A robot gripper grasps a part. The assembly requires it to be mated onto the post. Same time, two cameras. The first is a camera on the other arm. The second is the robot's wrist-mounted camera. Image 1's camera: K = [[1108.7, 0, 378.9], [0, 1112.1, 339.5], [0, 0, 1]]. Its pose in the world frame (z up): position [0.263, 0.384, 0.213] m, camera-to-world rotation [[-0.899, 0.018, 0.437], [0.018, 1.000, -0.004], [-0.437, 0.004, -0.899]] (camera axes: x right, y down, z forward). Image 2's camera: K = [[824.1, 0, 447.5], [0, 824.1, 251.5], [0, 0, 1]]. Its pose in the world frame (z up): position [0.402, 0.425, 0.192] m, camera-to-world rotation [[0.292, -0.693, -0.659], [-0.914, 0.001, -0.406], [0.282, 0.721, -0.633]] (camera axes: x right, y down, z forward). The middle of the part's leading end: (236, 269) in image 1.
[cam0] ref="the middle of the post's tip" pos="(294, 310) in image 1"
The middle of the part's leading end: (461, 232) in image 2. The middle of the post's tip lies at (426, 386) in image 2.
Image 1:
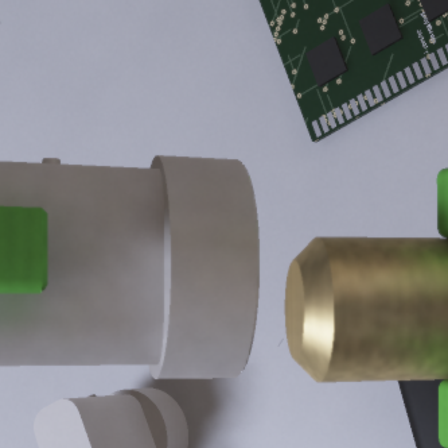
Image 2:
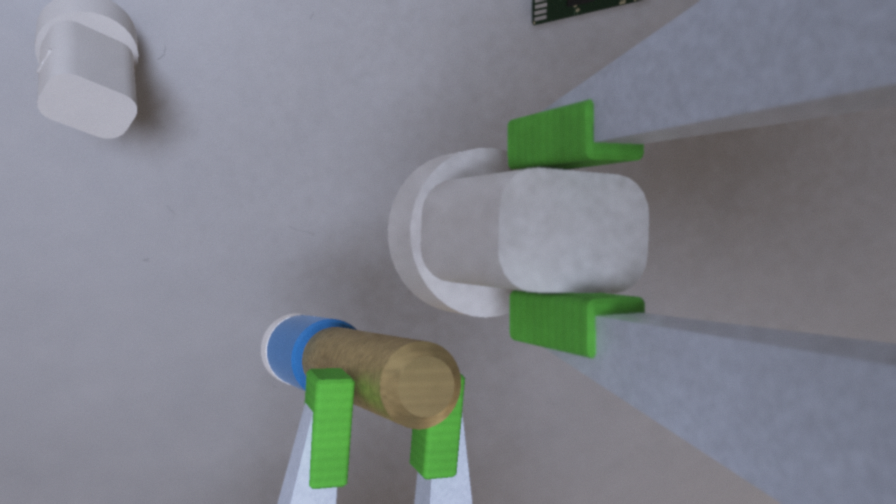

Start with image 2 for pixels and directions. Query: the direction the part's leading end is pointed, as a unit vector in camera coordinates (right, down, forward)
[-0.42, -0.02, 0.91]
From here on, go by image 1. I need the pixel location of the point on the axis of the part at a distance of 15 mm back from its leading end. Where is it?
(88, 266)
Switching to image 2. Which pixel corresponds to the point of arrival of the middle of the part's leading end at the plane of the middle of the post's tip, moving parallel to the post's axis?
(456, 233)
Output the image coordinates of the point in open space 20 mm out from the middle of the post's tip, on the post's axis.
(490, 405)
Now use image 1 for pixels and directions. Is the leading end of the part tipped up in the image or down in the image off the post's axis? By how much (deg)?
down, 1°
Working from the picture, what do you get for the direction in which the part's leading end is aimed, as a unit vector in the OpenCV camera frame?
[0.95, 0.00, 0.32]
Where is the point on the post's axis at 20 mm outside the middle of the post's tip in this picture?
(52, 312)
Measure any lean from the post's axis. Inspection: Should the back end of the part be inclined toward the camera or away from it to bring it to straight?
The back end should be inclined 3° away from the camera.
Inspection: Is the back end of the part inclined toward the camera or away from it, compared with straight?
The back end is inclined 3° toward the camera.
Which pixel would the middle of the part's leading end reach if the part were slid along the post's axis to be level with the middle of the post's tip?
(252, 269)
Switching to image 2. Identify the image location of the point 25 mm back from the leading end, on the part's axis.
(555, 232)
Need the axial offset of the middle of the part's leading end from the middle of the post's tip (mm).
1.7 mm
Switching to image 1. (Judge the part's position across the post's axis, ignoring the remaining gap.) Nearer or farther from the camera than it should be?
farther
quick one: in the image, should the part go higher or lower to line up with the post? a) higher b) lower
b
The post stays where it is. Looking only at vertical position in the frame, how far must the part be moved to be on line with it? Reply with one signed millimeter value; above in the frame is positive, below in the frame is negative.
-3.8 mm
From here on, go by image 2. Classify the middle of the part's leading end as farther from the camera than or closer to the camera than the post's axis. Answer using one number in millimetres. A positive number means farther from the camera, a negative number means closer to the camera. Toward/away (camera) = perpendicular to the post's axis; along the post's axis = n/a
3.1
